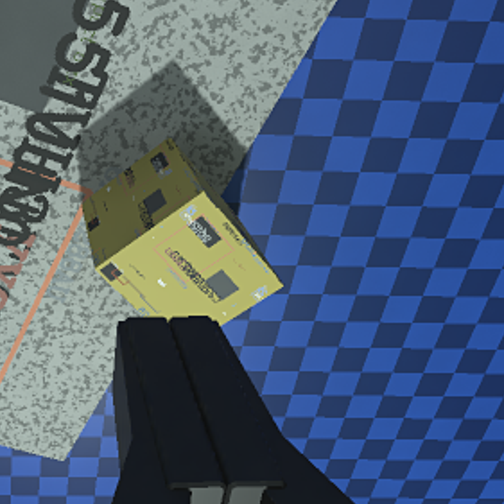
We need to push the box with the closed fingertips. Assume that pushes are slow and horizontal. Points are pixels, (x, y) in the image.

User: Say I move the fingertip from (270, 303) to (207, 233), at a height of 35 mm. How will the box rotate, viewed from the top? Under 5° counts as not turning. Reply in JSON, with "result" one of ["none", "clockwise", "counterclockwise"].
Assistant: {"result": "counterclockwise"}
